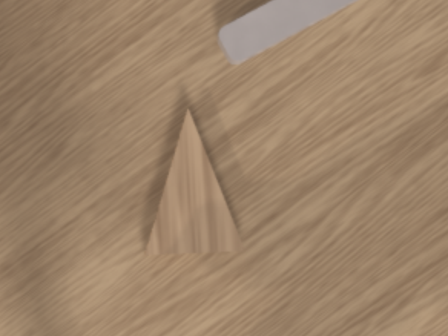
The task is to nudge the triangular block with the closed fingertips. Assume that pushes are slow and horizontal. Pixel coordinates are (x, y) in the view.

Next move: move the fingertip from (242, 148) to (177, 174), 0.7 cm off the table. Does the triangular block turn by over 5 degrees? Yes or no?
Yes

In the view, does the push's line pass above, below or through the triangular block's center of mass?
Above it
